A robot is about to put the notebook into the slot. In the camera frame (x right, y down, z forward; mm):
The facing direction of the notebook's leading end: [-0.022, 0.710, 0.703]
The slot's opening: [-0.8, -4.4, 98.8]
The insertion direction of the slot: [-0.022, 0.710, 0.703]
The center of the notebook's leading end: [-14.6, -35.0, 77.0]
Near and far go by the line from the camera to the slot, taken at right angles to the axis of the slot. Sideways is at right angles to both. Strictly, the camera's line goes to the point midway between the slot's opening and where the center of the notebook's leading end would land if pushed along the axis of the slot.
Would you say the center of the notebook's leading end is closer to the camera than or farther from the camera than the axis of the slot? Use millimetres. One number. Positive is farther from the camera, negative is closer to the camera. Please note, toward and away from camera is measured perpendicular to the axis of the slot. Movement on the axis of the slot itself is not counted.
7.3

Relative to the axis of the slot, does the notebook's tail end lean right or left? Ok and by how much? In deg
0°

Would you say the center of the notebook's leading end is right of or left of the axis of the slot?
Left
